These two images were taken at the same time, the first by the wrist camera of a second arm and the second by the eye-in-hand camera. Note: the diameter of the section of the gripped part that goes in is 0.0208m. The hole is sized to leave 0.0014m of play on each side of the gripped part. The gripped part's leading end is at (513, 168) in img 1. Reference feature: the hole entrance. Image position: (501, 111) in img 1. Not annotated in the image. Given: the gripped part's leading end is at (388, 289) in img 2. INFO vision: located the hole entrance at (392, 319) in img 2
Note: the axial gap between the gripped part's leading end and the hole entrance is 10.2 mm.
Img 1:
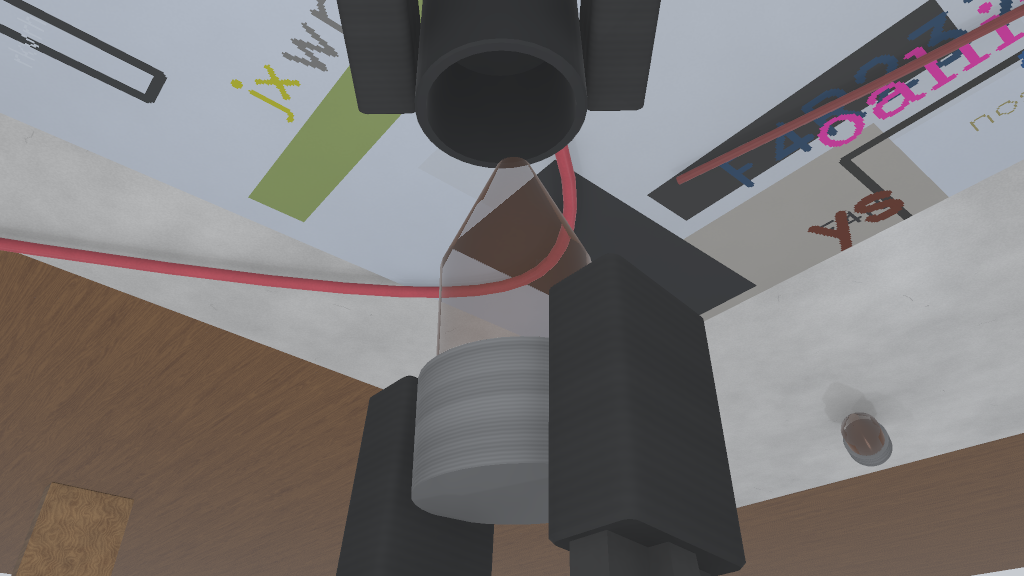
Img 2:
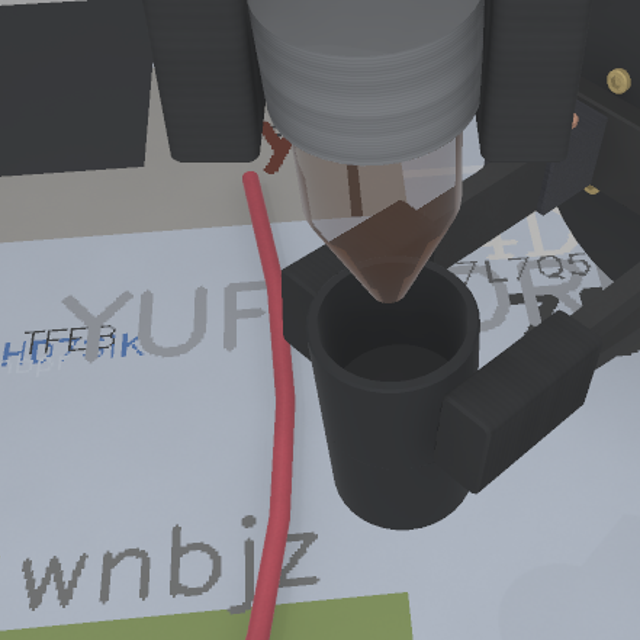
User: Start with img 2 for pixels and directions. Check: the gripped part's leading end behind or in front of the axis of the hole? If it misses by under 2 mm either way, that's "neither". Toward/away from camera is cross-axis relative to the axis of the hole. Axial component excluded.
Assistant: In front

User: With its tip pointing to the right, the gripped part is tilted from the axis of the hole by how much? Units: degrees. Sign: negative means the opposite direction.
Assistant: 0
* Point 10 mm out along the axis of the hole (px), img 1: (502, 159)
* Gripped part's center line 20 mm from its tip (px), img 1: (516, 279)
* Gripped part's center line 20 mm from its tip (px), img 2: (381, 188)
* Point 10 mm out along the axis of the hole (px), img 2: (389, 277)
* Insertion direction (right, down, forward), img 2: [0.03, 0.55, 0.84]
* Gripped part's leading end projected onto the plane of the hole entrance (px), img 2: (392, 332)
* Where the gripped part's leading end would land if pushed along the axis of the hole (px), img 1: (512, 120)

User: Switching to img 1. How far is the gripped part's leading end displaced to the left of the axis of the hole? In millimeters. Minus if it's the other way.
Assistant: -1.7

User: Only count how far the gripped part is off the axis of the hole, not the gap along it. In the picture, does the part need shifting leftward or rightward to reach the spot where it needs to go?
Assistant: It needs shifting leftward.
